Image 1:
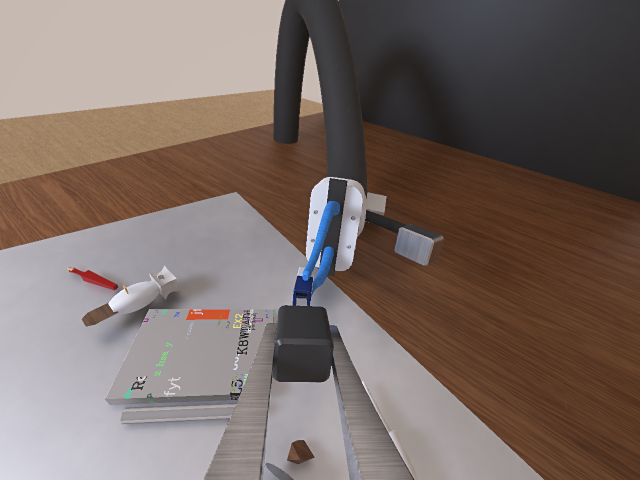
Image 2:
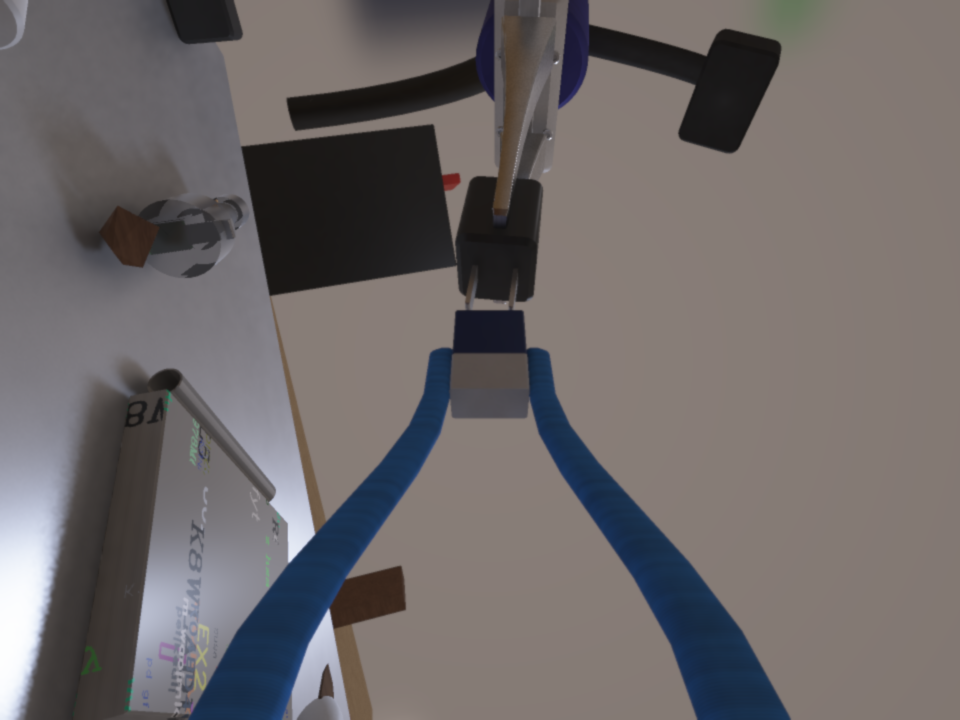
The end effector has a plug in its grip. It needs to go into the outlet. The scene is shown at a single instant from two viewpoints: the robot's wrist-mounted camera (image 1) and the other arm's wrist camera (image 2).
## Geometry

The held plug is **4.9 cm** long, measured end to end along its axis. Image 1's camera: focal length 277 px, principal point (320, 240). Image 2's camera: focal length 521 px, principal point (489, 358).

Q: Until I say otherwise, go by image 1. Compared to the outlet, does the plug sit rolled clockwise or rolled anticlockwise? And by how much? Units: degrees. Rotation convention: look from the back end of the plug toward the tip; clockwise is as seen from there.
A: 0°
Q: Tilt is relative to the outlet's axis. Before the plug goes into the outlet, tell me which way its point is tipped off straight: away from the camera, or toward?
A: Away
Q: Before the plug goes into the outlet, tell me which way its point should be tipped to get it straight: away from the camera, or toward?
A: Toward
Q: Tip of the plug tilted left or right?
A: Left
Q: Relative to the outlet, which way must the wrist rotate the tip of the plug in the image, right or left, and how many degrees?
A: Right, 7 degrees
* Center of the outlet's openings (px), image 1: (301, 303)
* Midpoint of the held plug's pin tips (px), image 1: (300, 308)
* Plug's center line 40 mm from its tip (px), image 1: (302, 350)
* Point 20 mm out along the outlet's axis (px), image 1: (297, 323)
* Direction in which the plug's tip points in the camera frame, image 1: [-0.09, -0.30, 0.95]
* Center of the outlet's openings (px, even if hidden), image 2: (489, 324)
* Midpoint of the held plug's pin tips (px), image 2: (489, 312)
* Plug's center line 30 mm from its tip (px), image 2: (499, 245)
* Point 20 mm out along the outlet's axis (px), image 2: (489, 282)
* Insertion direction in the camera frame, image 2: [0.00, 0.71, -0.70]
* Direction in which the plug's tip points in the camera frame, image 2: [-0.12, 0.79, -0.60]
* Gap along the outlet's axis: 5 mm
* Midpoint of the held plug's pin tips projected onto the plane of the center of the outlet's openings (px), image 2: (489, 323)
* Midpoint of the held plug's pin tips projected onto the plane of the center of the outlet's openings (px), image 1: (301, 303)
